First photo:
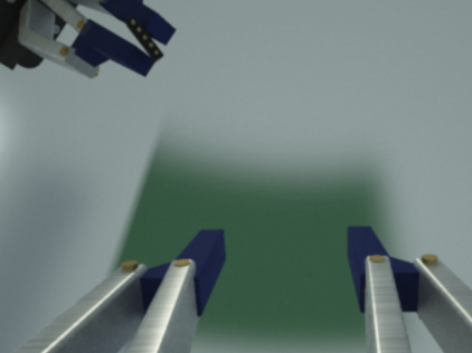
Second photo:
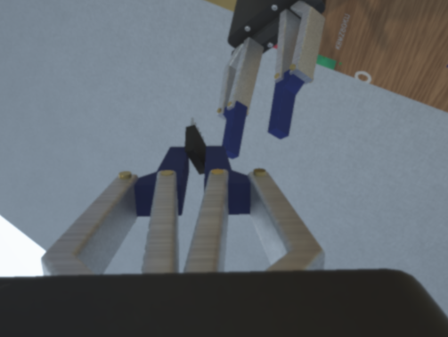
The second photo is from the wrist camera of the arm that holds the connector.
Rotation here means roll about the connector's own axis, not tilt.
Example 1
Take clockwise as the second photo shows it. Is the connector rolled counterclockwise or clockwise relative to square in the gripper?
Counterclockwise
